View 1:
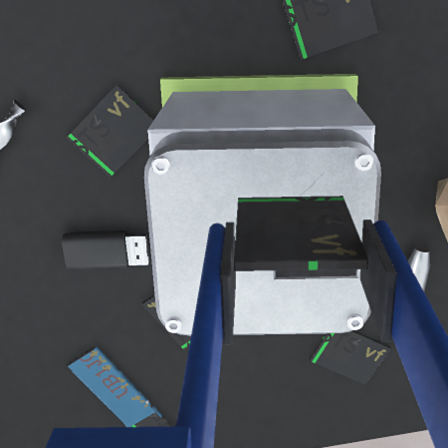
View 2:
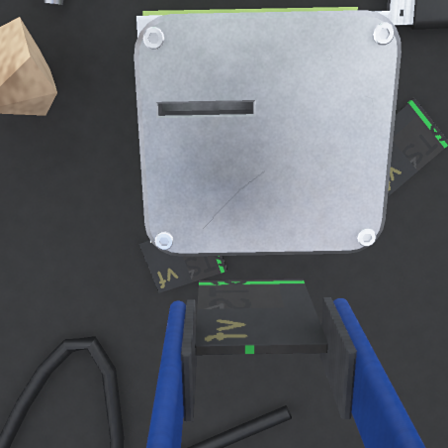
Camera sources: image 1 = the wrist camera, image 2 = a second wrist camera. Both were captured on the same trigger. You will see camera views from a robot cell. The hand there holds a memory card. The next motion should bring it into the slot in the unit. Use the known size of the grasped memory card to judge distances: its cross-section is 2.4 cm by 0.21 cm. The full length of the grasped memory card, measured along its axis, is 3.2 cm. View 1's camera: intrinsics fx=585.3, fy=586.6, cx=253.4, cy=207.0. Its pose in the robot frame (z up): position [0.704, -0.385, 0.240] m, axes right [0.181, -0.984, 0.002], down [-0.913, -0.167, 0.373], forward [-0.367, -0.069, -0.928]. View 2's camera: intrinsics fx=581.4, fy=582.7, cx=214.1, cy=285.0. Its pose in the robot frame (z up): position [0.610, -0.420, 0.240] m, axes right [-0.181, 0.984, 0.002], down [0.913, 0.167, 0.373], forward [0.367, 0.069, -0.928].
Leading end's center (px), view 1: x=290, y=200
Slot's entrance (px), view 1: x=316, y=273
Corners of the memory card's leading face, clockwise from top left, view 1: x=238, y=197, x=342, y=195, x=342, y=204, x=238, y=205
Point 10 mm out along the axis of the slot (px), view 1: x=319, y=289
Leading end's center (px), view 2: x=250, y=283
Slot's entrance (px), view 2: x=205, y=109
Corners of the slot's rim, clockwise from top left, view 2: x=157, y=103, x=253, y=102, x=253, y=114, x=158, y=116
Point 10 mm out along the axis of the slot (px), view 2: x=205, y=112
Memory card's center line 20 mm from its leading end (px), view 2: x=256, y=320
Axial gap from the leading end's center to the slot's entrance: 32 mm
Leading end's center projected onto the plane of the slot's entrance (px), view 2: x=244, y=241
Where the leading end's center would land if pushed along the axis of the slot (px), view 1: x=283, y=159
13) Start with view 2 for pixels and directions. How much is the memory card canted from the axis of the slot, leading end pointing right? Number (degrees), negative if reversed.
0
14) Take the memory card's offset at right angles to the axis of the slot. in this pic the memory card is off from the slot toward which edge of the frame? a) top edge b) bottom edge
b
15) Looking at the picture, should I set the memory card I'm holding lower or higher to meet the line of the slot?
higher
